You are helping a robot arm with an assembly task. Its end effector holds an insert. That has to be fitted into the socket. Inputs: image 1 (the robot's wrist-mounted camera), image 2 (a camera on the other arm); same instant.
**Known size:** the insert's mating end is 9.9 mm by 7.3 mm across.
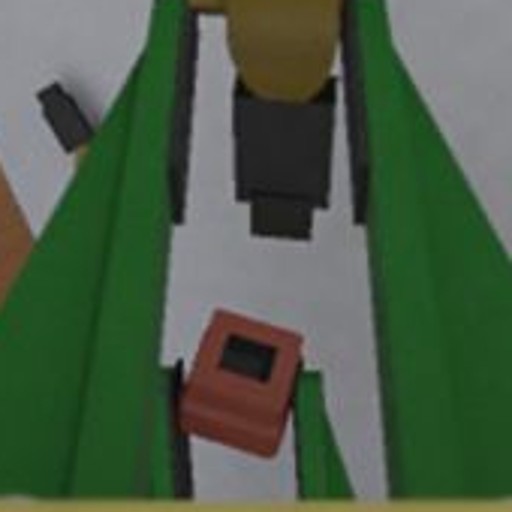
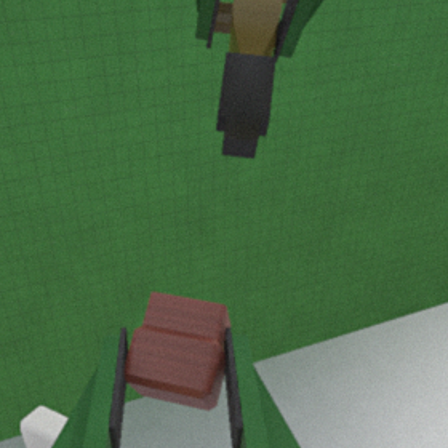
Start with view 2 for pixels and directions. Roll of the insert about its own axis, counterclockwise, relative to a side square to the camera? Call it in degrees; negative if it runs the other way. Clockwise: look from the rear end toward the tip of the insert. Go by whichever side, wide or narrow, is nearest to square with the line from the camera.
2
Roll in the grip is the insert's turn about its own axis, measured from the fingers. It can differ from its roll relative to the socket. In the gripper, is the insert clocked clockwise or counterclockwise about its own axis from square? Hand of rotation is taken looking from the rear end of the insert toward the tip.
Clockwise
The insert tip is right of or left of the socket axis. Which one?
Right
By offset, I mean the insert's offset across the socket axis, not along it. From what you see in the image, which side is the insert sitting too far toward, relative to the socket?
The right
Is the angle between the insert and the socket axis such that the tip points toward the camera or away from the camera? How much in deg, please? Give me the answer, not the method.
Toward, 6 degrees
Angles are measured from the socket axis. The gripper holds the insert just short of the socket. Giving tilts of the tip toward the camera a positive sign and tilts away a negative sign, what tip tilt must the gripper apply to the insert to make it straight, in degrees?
-6°
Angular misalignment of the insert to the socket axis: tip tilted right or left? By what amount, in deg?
Right, 6 degrees
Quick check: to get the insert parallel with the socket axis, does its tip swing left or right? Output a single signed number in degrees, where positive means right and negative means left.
-6
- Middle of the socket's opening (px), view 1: [248, 357]
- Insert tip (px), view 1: [283, 222]
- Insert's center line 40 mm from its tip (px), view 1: [286, 41]
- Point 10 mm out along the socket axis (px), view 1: [252, 335]
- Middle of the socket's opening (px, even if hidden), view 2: [192, 310]
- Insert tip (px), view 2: [239, 148]
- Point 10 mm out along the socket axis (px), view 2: [201, 275]
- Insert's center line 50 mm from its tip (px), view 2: [255, 16]
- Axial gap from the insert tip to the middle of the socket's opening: 5.0 cm
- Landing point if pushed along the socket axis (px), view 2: [196, 312]
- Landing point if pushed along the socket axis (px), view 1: [254, 354]
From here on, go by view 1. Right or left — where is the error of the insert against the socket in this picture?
Right
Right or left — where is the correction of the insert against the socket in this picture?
Left
